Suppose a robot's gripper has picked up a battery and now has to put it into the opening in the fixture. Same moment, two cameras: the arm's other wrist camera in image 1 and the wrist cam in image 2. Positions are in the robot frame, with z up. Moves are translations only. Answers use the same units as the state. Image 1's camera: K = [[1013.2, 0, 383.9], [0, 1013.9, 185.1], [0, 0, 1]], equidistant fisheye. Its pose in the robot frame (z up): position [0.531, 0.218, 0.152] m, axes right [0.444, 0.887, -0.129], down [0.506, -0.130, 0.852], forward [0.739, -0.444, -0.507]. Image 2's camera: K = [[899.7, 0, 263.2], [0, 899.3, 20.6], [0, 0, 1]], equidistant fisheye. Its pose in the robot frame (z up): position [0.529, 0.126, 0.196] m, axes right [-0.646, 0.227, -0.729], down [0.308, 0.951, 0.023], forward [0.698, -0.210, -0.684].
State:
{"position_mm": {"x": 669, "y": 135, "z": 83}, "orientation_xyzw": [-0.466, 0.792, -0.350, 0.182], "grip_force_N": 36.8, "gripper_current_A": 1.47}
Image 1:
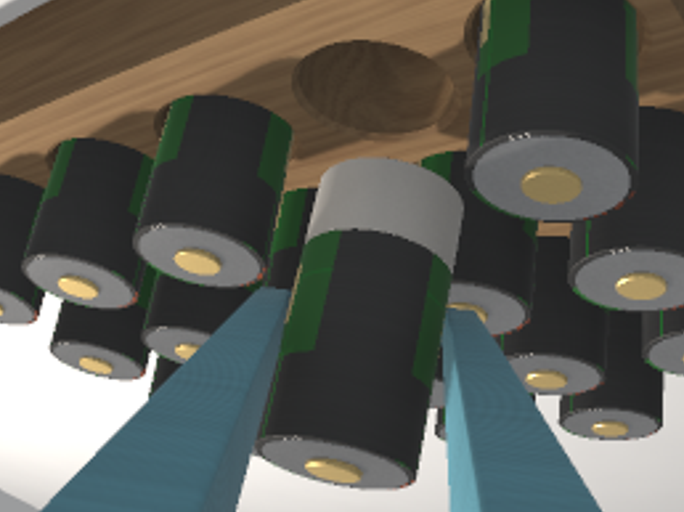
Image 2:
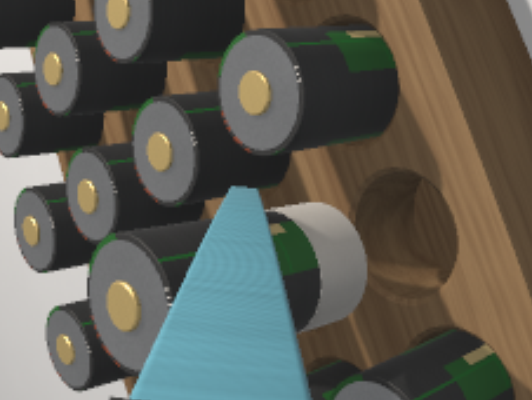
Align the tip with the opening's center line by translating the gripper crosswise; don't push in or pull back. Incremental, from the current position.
{"x": -9, "y": -1, "z": 0}

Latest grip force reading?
36.8 N

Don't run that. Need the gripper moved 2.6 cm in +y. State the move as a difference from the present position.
{"x": 0, "y": 26, "z": 0}
